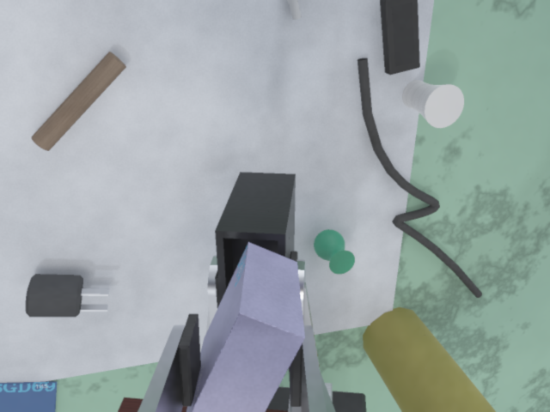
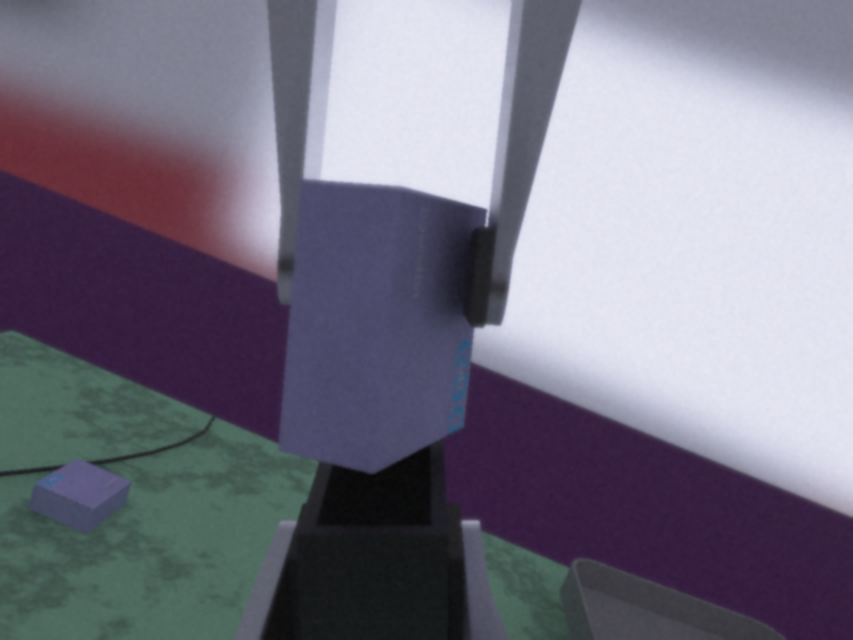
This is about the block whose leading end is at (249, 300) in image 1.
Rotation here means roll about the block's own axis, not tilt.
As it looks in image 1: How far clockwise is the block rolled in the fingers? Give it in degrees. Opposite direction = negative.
24
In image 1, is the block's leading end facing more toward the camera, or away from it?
away
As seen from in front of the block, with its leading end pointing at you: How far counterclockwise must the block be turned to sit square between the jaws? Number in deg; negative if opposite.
-24
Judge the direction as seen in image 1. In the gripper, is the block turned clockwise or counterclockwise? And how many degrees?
clockwise, 24°
